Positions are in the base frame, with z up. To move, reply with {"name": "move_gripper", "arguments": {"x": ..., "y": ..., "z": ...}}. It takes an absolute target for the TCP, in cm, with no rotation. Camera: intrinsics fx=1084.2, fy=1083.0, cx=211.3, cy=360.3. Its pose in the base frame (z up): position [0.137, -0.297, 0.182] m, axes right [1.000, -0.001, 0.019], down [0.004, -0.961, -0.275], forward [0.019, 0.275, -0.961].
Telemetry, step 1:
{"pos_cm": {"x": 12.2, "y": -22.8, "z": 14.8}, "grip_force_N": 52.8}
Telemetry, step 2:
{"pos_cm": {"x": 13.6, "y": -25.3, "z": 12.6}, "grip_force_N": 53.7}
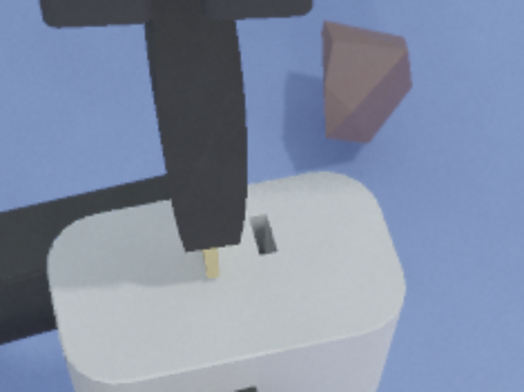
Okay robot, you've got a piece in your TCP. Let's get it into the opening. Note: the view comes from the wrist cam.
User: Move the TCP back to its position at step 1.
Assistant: {"name": "move_gripper", "arguments": {"x": 12.2, "y": -22.8, "z": 14.8}}

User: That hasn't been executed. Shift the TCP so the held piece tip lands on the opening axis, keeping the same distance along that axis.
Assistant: {"name": "move_gripper", "arguments": {"x": 14.1, "y": -25.0, "z": 12.6}}
